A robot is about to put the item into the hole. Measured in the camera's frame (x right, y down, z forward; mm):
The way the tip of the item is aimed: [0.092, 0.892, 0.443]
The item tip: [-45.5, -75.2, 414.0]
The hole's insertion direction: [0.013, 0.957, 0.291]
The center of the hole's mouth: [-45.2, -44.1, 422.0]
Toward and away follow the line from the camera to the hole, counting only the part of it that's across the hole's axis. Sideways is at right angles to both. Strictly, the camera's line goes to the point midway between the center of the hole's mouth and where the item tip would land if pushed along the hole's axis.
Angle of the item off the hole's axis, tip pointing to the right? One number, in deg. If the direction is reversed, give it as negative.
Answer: 6
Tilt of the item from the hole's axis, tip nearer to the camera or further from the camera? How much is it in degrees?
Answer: 9° further
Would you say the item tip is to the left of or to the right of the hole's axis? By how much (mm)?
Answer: 0 mm
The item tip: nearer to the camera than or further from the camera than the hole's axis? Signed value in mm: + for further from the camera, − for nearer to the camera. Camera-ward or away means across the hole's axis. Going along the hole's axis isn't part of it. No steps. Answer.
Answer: 1
